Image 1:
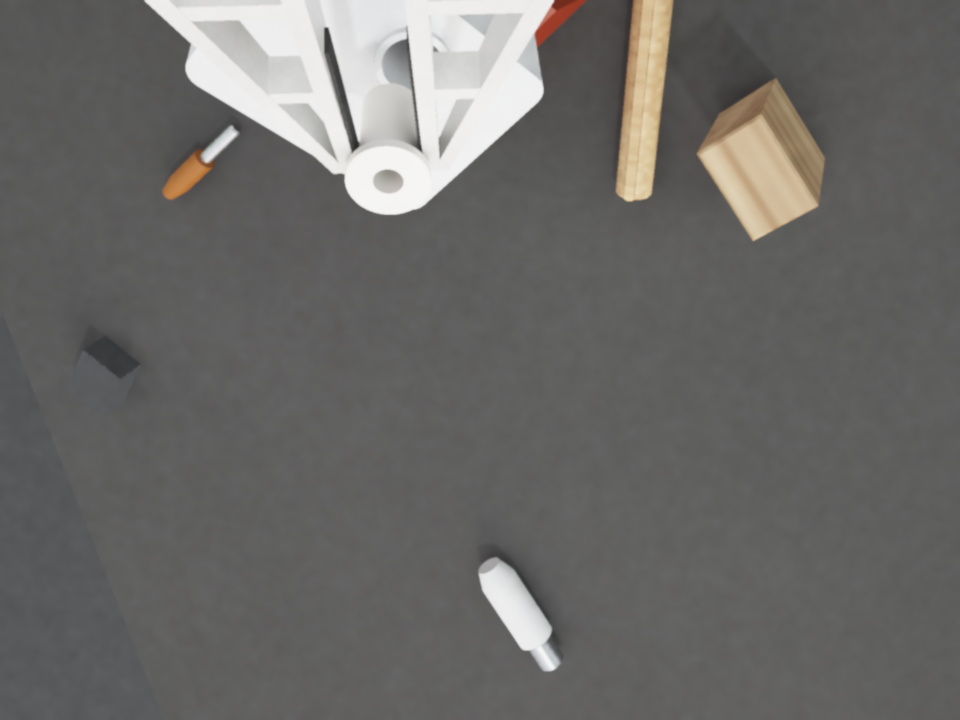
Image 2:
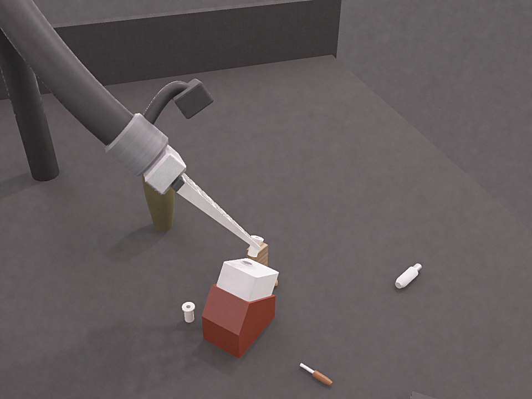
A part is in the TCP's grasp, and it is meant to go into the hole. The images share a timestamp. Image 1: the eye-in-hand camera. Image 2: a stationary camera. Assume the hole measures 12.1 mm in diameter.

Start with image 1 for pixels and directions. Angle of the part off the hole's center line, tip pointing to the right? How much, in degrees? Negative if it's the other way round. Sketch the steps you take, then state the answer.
Tip at [391, 108]
20 mm back along its center line: [388, 177]
If it were straight, that would be at [390, 181]
The difference has a component of 1.8 px to the left
At about 5.87 px/mm, that's 1.8 / 5.87 = 0.3 mm
Its rear end leans asin(0.3 / 20) = 1° that way, so its tip points to the right
So: 1
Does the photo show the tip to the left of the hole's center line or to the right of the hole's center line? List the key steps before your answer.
Tip at [391, 108], hole at [413, 66]
Gap along the axis ≈ 10.7 mm
Pushed straight in, it lands at [391, 74]
Its miss has a component of 21.4 px to the left
Scale that way ≈ 5.23 px/mm
Offset = 21.4 / 5.23 = 4.1 mm
So: Left
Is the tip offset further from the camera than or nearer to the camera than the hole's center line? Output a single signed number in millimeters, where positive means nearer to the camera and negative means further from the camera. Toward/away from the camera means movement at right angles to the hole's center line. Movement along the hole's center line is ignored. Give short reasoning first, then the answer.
Image 1: tip at [391, 108], hole at [413, 66]
Image 2: tip at [252, 255], hole at [247, 262]
Let g be the gap along the axis, d the offset away from image 1's camera, and s the offset to the right in image 1
s ≈ -4.1 mm
In image 1 it looks 7.5 mm out along the axis: 0.56 g + 0.83 d + 0.02 s = 7.5
In image 2 it looks 9.5 mm out along the axis: 0.97 g + 0.05 d + 0.24 s = 9.5
Solving: g = 10.7 mm, d = 1.9 mm
So: -1.9
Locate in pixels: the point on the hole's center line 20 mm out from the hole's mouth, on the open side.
[413, 133]
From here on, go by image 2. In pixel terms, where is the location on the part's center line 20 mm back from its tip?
[257, 238]
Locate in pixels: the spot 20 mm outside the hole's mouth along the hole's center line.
[252, 246]
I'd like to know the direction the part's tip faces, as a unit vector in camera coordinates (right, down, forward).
[-0.28, 0.95, 0.16]
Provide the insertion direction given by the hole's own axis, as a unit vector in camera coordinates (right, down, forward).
[-0.31, 0.94, 0.13]
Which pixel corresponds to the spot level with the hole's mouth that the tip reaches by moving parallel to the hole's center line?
[249, 264]
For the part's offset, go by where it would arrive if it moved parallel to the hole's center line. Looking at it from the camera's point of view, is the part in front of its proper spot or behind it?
front
